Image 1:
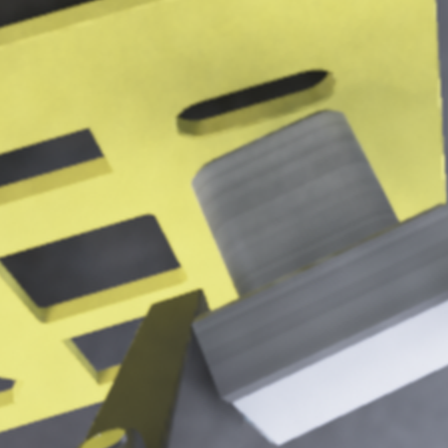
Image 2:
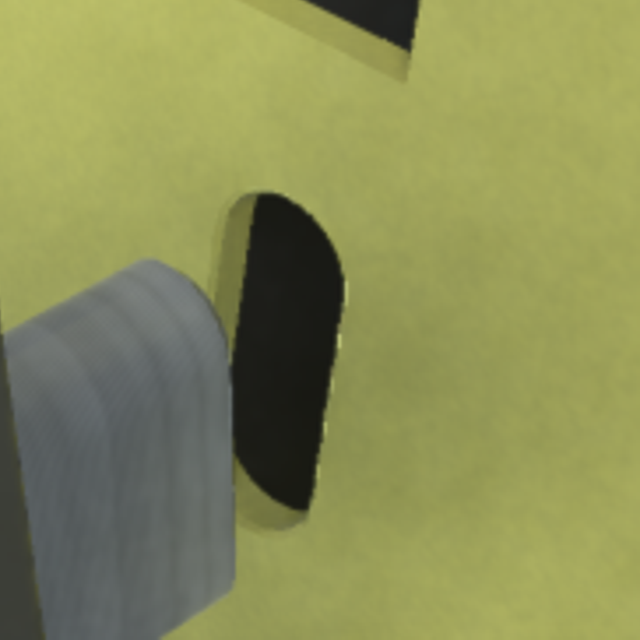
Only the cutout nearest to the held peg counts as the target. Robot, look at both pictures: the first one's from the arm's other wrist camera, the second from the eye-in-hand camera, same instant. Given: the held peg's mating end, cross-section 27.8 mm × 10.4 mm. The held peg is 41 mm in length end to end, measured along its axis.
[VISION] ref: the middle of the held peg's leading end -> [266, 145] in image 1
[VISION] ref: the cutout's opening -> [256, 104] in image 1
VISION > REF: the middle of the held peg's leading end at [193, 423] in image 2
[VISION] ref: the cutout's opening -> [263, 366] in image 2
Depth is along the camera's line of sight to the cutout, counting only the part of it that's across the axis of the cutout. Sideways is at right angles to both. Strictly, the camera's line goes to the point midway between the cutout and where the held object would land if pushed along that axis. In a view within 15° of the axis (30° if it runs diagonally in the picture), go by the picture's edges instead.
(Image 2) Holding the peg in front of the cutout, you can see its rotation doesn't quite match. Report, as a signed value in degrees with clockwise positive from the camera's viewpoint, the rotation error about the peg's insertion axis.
-4 degrees
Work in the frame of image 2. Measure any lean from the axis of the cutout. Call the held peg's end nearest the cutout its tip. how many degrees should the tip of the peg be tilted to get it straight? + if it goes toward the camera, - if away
-10°
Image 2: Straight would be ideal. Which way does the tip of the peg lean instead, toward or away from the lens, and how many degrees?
Toward the lens, 10°
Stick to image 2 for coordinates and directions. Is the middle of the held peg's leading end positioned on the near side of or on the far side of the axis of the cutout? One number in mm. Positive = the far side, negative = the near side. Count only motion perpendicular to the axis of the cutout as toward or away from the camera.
-1.0
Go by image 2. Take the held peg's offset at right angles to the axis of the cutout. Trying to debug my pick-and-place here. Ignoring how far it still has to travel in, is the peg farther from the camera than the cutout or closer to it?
Closer
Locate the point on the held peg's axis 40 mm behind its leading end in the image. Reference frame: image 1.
[369, 367]
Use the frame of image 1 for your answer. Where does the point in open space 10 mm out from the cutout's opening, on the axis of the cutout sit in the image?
[270, 153]
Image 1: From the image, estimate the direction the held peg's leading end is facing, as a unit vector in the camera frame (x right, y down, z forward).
[-0.39, -0.80, 0.46]
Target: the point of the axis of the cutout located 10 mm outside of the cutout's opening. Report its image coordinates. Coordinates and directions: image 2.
[170, 423]
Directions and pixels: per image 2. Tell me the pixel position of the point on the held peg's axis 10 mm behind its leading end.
[80, 490]
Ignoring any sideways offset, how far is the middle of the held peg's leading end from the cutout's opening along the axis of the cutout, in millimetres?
9.1 mm
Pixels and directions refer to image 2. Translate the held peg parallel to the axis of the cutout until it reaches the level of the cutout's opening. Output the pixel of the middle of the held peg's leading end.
[277, 371]
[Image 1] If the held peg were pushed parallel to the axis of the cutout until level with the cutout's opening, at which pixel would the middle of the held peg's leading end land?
[253, 101]
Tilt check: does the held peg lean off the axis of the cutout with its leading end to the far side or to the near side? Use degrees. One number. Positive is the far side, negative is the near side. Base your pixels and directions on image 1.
-7
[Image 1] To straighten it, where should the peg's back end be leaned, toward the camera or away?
It should be leaned toward the camera.
